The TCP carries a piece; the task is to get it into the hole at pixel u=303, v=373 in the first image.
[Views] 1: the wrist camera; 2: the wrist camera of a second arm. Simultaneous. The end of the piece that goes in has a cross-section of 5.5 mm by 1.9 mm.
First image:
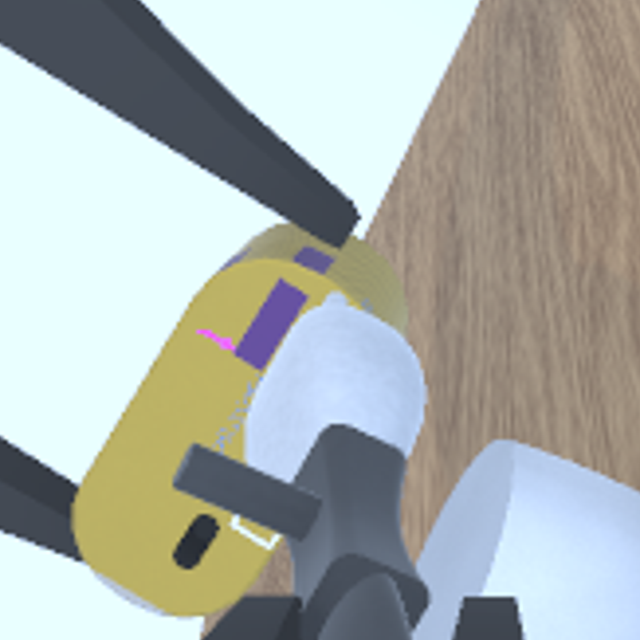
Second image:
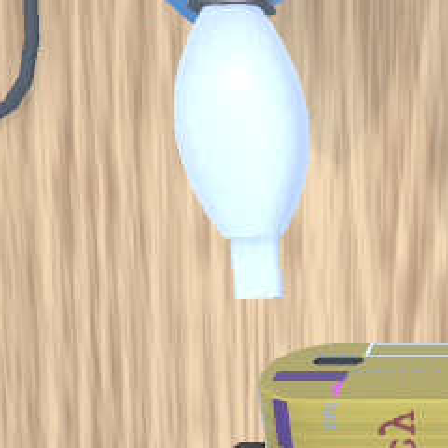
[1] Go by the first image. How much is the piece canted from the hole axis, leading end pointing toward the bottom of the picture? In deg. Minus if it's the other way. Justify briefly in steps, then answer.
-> Leading end at [325, 319]
50 mm back along its center line: [353, 612]
If it were straight, that would be at [156, 549]
The difference has a component of 71.1 px toward the bottom of the picture
At about 15.44 px/mm, that's 71.1 / 15.44 = 4.6 mm
Its back end leans asin(4.6 / 50) = 5° that way, so its leading end points toward the top of the picture
Final answer: -5

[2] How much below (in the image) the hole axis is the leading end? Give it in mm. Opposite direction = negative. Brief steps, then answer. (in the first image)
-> Leading end at [325, 319], hole at [303, 373]
Gap along the axis ≈ 8.5 mm
Pushed straight in, it lands at [344, 293]
Its miss has a component of 80.2 px toward the top of the picture
Scale that way ≈ 10.73 px/mm
Offset = 80.2 / 10.73 = 7.5 mm
Final answer: -7.5

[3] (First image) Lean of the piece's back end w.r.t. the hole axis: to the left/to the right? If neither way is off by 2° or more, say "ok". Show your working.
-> Leading end at [325, 319]
50 mm back along its center line: [353, 612]
If it were straight, that would be at [156, 549]
The difference has a component of 185.7 px to the right
At about 16.64 px/mm, that's 185.7 / 16.64 = 11.2 mm
Its back end leans asin(11.2 / 50) = 13° that way, so its leading end points to the left
Final answer: right

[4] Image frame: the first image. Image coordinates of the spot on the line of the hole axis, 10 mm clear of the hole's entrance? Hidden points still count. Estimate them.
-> [278, 408]

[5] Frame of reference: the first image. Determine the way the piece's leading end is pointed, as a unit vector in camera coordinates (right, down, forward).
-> [-0.19, -0.40, 0.90]

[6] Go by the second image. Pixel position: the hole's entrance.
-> [338, 361]

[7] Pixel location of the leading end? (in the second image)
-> [259, 297]

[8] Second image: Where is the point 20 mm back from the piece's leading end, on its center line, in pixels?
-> [243, 126]

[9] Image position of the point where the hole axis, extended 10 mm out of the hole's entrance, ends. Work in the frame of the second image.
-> [330, 283]

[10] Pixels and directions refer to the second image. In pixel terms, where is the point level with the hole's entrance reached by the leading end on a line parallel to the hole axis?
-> [267, 363]

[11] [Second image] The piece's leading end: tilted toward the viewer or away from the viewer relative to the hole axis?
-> toward

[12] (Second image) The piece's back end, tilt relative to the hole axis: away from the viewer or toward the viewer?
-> away
